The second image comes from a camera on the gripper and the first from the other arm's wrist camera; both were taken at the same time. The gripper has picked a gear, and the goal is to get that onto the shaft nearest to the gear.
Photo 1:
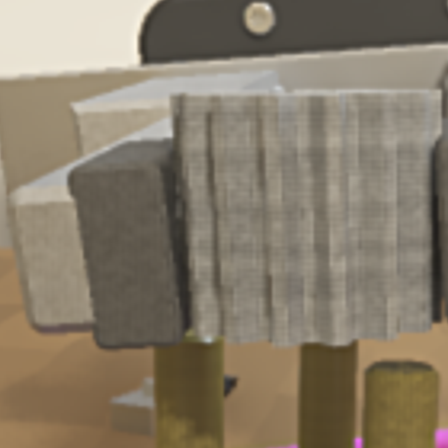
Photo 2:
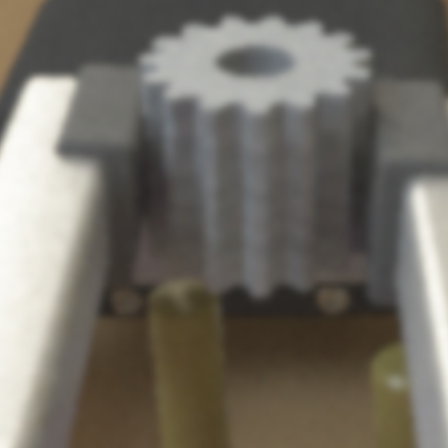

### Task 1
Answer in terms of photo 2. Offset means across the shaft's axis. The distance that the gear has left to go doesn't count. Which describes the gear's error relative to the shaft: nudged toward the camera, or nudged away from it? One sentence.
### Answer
It's nudged away from the camera.
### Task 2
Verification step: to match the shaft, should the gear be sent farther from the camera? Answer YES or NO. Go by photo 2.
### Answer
NO
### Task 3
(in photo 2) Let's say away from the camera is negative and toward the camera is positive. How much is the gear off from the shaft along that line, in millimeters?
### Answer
-3 mm
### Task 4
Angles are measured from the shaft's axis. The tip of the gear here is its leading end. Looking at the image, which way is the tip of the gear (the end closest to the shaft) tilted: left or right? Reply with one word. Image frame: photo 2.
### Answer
left
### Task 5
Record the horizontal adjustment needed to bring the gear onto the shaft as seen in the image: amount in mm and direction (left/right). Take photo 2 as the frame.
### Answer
8 mm left
